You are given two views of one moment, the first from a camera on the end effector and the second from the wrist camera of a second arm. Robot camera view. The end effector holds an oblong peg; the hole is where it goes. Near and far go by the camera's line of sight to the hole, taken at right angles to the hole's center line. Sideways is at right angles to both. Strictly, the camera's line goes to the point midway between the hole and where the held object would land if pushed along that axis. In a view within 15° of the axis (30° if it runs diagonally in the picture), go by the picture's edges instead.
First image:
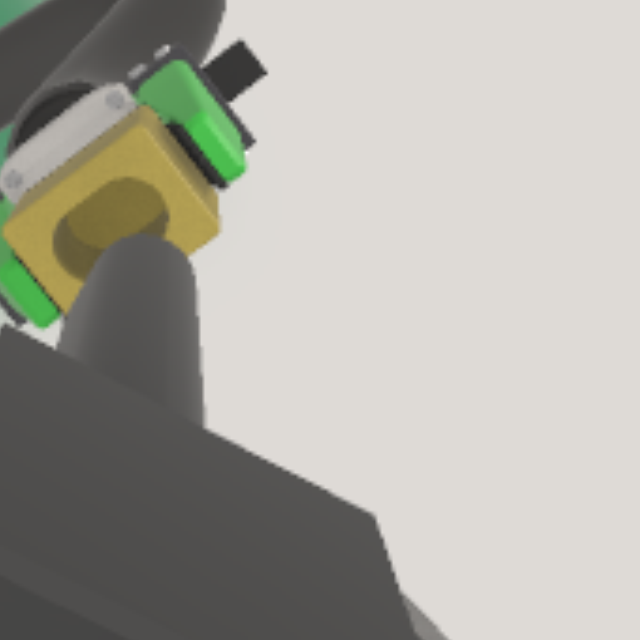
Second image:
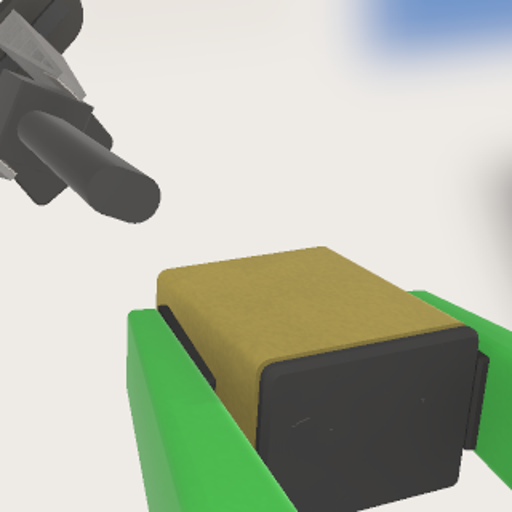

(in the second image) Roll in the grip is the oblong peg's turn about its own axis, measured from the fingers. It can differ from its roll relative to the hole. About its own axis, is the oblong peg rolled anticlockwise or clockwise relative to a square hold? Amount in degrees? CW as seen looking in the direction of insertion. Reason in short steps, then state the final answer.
Across its tip, its midline runs from (114, 218) to (134, 171)
Square in the fingers, that would run from (107, 214) to (141, 175)
So it's rolled about 21° clockwise
So: 21° clockwise
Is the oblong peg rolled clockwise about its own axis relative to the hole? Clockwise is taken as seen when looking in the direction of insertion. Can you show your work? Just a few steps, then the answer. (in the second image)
Across its tip, its midline runs from (114, 218) to (134, 171)
Matched to the hole, that would run from (124, 219) to (124, 170)
So it's rolled about 24° anticlockwise
So: no
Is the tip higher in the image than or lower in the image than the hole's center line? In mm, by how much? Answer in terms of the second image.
5.8 mm higher
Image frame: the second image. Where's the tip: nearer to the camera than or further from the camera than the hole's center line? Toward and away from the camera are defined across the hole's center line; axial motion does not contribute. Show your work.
The second image: tip at (124, 195), hole at (241, 323)
The first image: tip at (128, 311), hole at (110, 230)
Let g be the gap along the axis, d the offset away from the second image's camera, and s the offset downward in the second image
s ≈ -5.8 mm
In the second image it looks 44.2 mm out along the axis: 0.69 g - 0.72 d - 0.02 s = 44.2
In the first image it looks 10.1 mm out along the axis: 0.24 g - 0.97 d + 0.08 s = 10.1
Solving: g = 70.8 mm, d = 6.6 mm
So: further
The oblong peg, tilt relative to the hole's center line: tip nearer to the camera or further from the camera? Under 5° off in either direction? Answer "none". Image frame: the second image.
none
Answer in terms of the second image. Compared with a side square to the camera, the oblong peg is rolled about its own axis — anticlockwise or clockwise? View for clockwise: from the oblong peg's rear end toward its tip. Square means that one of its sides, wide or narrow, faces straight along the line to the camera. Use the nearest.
clockwise
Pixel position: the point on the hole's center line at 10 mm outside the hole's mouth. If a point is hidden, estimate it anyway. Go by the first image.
(106, 243)
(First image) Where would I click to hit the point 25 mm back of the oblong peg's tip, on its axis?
(121, 368)
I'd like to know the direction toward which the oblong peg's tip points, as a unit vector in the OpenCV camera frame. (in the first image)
[0.01, -0.18, 0.98]
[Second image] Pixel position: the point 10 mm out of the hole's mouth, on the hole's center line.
(211, 297)
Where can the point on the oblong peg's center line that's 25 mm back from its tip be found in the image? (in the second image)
(93, 170)
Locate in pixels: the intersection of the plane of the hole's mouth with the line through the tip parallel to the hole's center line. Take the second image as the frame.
(283, 315)
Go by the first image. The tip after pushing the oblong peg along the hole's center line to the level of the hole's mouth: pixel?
(146, 203)
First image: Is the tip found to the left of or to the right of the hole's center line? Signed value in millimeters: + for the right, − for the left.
6.9
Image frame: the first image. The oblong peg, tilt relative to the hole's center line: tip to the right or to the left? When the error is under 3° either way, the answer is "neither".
neither
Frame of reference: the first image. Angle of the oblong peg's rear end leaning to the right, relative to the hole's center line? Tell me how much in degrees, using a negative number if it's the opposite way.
1
